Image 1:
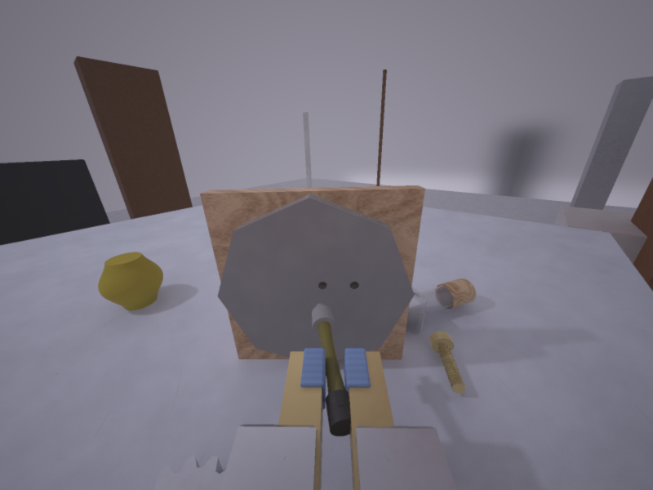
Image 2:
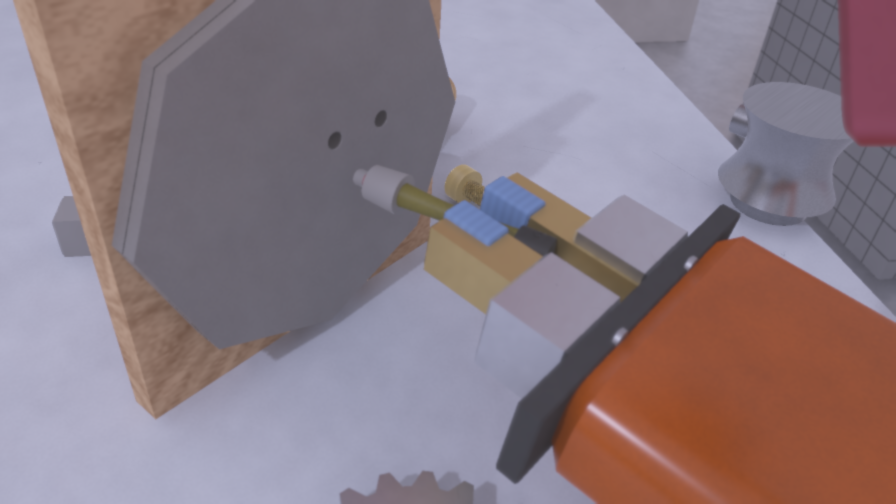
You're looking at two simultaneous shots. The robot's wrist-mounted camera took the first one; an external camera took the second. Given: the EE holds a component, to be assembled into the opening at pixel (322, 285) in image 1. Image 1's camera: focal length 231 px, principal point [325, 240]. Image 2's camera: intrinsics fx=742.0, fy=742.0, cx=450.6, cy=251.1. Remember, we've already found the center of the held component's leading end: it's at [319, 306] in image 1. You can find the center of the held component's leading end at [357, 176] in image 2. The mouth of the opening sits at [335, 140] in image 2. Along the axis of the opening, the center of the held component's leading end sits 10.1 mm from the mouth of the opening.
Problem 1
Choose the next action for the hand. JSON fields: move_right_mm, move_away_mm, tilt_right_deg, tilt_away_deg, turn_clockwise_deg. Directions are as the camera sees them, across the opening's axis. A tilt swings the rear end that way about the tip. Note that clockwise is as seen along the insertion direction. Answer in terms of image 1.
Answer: {"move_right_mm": 0.8, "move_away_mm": -6.6, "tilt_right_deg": -10, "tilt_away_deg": -1, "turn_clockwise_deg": 0}

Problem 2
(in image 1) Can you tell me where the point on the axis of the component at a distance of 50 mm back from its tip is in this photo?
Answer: [338, 398]

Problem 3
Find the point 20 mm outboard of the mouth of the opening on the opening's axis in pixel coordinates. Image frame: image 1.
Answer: [321, 308]

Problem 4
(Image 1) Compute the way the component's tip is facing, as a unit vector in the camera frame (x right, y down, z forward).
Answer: [-0.15, -0.40, 0.90]

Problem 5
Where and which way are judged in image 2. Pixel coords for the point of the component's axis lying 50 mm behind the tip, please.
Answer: [517, 242]

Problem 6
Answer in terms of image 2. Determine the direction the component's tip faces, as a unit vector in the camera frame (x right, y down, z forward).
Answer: [-0.86, -0.37, 0.34]

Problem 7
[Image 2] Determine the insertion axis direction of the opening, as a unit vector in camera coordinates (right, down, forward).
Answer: [-0.77, -0.43, 0.48]

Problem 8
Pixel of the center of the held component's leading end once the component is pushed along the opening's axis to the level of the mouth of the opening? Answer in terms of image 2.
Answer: [332, 162]

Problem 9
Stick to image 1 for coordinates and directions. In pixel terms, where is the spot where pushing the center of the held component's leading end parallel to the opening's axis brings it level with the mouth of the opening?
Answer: [320, 295]

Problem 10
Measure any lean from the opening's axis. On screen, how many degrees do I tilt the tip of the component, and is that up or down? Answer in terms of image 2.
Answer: 5.4°, up
